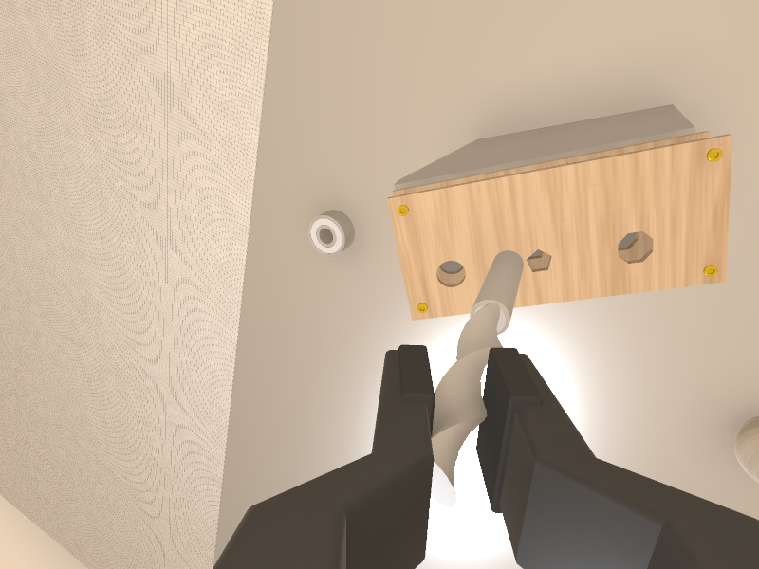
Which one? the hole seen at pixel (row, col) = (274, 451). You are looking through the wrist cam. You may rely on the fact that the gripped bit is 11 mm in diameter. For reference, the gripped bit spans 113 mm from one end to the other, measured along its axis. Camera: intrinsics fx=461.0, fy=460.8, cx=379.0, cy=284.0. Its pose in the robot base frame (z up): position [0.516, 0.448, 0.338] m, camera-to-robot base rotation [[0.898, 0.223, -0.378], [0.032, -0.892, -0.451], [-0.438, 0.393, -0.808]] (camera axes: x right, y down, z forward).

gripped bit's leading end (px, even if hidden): [508, 263]
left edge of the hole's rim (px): [436, 275]
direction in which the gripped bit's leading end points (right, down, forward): [0.35, -0.34, 0.87]
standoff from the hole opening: 0.011 m
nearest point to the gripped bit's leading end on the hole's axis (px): [450, 283]
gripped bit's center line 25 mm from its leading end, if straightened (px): [515, 289]
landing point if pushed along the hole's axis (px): [505, 255]

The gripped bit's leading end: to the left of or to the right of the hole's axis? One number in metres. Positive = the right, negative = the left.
0.022

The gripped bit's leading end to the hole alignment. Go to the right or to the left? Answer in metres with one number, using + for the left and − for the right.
0.022

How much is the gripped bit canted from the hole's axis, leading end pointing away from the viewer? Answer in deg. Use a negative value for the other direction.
3

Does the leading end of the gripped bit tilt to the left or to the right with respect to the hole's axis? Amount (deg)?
11° right

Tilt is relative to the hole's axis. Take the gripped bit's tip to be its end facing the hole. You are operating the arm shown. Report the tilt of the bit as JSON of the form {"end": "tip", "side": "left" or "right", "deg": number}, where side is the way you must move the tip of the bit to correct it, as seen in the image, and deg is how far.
{"end": "tip", "side": "left", "deg": 11}

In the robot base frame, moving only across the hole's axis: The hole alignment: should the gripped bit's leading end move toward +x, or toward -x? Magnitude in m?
0.019 m -x

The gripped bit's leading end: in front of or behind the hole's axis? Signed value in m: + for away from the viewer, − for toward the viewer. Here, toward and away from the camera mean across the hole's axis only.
-0.005

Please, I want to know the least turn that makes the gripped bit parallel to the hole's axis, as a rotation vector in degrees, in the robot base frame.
[0, 11, -1]

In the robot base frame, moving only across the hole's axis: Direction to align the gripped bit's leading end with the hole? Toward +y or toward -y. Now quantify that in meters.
0.010 m -y

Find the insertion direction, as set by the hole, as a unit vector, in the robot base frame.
[-0.29, -0.08, -0.96]
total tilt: 11°
